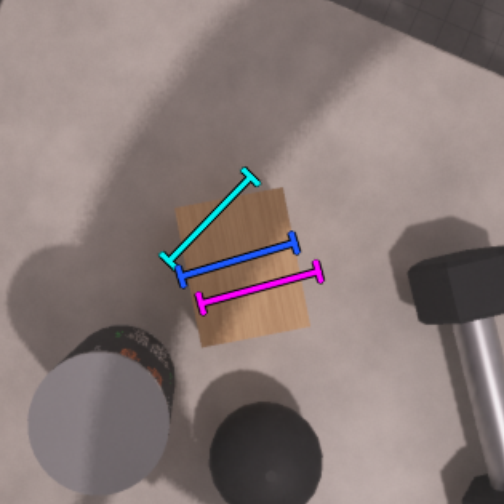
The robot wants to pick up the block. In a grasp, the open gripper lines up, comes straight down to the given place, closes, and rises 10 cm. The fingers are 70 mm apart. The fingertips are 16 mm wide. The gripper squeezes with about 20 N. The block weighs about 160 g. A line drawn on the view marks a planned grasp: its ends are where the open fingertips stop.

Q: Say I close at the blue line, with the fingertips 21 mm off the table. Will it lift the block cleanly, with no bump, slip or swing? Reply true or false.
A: true
